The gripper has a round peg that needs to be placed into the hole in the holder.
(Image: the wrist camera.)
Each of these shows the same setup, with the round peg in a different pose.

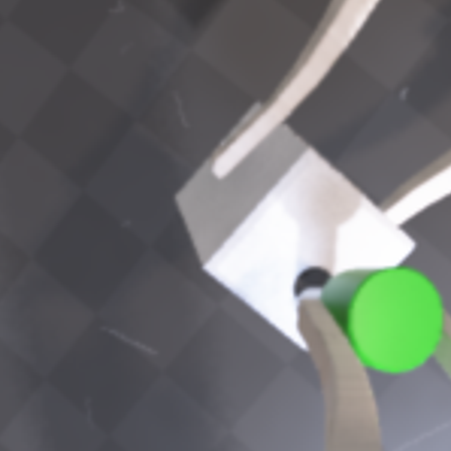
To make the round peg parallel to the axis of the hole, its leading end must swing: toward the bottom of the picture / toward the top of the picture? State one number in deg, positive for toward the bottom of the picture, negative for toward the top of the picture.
-20.3
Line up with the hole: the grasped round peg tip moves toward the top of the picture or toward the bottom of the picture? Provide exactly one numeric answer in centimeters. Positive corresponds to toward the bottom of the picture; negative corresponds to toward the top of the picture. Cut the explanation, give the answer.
-0.38
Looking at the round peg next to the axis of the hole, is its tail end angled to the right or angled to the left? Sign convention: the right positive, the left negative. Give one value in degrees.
3.7
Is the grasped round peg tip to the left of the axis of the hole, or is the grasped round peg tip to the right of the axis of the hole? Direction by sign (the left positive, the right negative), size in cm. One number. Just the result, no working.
0.00
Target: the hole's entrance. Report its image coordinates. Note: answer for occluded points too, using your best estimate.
(313, 287)
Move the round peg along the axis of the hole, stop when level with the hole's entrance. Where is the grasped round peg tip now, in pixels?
(311, 305)
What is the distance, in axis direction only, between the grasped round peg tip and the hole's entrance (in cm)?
0.21

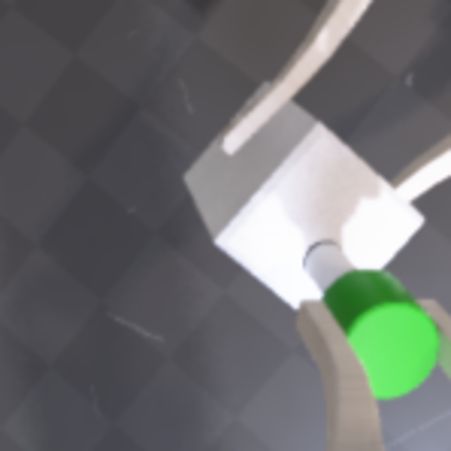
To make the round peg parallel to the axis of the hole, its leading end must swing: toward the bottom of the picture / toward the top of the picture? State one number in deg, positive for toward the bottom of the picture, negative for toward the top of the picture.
0.0
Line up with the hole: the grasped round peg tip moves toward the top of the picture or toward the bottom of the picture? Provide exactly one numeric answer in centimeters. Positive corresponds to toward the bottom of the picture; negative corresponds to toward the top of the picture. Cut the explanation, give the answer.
0.00
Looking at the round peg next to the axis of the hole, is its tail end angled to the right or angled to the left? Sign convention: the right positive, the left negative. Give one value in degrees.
0.0
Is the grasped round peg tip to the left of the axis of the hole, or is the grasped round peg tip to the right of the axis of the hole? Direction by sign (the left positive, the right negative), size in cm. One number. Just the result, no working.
0.00
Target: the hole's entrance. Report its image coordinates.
(324, 261)
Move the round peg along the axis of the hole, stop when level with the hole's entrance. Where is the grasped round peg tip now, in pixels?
(324, 261)
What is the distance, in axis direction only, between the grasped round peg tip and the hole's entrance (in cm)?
0.14

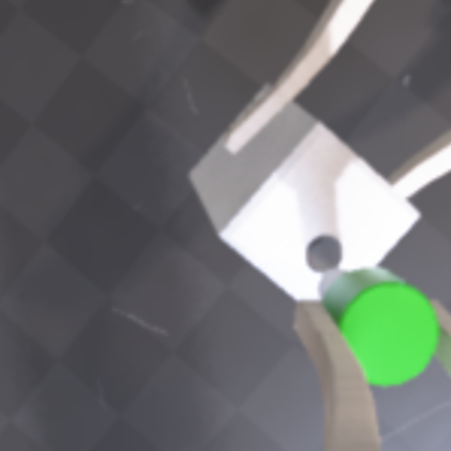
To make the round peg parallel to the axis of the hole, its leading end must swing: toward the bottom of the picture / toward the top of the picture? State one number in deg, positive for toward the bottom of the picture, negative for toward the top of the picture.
-10.9
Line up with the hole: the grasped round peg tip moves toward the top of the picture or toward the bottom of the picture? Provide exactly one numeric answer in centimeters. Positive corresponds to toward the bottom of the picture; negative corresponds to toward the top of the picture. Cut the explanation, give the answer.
-0.30
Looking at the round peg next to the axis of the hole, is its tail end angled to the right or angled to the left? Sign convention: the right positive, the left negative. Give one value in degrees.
-4.6
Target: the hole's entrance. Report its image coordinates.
(324, 254)
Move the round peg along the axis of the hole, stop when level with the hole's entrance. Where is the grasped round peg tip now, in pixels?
(323, 268)
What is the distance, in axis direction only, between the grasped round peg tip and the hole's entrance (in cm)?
1.12

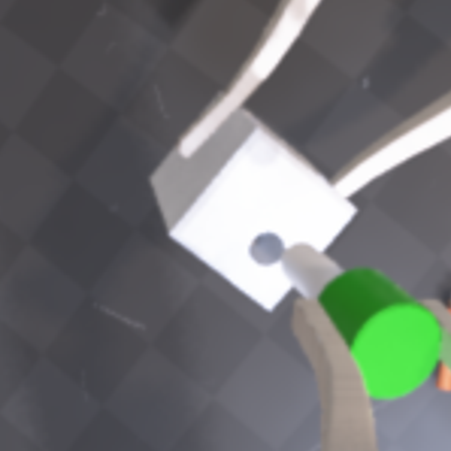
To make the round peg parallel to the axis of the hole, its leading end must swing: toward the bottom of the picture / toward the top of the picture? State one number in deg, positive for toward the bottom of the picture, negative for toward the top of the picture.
1.1
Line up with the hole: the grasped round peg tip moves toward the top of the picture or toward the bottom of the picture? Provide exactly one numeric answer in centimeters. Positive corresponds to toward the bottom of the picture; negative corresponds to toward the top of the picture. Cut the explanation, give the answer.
0.73
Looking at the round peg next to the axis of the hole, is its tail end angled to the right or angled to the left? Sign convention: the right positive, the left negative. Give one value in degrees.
9.4
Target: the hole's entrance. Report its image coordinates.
(267, 249)
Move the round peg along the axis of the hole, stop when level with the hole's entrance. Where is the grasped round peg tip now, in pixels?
(268, 217)
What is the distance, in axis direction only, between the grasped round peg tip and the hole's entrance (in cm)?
2.91

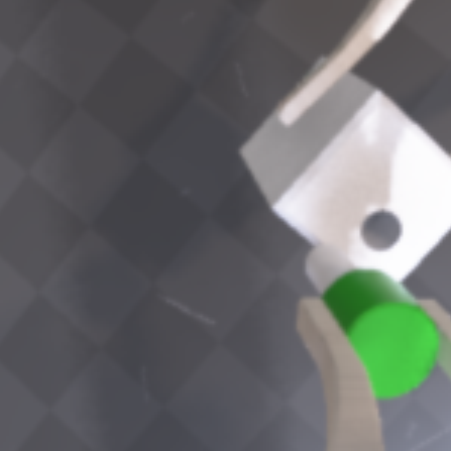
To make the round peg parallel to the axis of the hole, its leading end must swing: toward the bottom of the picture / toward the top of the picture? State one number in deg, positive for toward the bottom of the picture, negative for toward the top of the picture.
0.1
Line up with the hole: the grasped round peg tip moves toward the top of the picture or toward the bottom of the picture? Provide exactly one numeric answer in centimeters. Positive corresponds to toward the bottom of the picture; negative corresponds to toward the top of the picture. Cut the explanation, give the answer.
-0.67
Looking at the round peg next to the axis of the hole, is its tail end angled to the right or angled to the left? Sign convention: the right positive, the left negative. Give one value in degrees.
2.9
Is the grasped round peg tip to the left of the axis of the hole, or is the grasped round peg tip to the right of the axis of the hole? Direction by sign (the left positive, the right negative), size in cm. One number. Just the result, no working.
1.04
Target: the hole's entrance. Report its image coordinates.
(381, 230)
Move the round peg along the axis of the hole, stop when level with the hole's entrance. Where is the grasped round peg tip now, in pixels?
(325, 263)
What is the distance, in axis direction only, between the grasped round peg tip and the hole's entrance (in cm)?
0.04

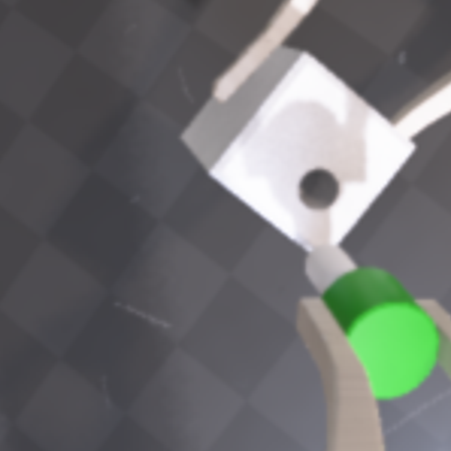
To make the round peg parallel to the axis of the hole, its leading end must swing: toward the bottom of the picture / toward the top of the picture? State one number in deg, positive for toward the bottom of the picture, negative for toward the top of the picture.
3.7
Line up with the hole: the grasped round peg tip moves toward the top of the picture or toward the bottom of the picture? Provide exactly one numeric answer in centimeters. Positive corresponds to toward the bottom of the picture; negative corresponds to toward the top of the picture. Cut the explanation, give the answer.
-1.25
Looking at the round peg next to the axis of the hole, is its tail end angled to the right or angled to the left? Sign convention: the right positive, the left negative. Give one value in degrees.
0.4
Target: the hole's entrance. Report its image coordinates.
(318, 189)
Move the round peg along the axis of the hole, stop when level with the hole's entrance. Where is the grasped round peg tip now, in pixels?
(315, 252)
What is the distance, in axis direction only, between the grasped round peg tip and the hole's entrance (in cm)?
0.84

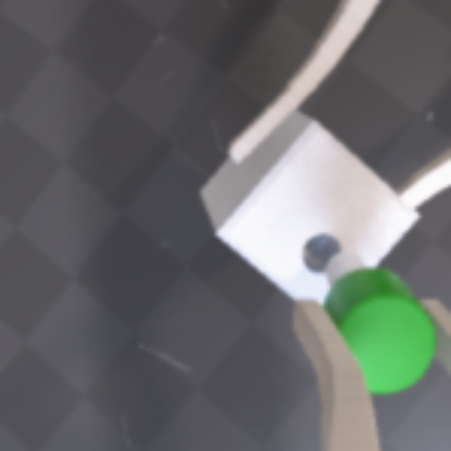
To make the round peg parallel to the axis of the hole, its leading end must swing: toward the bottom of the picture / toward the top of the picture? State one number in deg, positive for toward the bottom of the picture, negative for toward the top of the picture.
1.6
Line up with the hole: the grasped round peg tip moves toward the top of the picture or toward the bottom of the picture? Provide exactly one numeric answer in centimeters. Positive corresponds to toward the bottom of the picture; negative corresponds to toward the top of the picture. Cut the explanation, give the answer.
-0.09
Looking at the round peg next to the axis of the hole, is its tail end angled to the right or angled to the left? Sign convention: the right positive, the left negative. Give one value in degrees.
-3.3
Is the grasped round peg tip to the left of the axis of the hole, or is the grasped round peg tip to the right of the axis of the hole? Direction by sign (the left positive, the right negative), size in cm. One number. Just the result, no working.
-0.27
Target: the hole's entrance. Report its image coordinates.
(321, 254)
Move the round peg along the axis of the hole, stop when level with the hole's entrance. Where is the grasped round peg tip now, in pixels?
(334, 258)
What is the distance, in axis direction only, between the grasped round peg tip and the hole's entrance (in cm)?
1.10

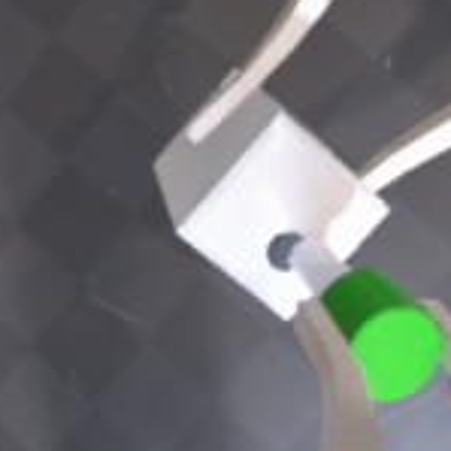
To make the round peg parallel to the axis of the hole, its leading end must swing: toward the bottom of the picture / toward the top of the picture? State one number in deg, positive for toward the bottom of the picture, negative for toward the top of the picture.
1.0
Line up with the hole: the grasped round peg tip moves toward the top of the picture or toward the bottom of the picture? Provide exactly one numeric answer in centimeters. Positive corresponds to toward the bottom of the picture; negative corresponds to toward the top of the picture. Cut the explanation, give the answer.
0.00
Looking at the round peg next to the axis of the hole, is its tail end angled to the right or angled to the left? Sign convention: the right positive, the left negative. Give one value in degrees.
6.0
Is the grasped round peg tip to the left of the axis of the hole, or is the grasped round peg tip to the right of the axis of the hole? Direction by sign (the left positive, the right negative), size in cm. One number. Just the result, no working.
-0.37
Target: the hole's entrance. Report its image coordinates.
(287, 251)
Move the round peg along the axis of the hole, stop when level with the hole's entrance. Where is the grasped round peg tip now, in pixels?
(305, 252)
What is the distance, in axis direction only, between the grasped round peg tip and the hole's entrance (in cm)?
0.32
